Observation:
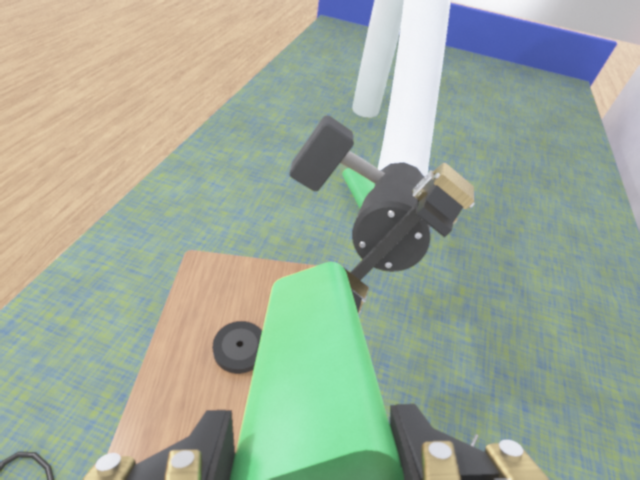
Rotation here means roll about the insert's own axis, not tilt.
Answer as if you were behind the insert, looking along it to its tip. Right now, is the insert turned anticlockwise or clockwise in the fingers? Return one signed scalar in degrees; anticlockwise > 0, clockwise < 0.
19
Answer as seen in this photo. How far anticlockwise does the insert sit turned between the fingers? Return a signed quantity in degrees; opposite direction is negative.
19
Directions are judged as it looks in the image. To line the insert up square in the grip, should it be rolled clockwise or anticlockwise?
Clockwise
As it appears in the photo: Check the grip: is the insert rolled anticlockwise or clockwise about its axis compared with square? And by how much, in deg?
Anticlockwise, 19°
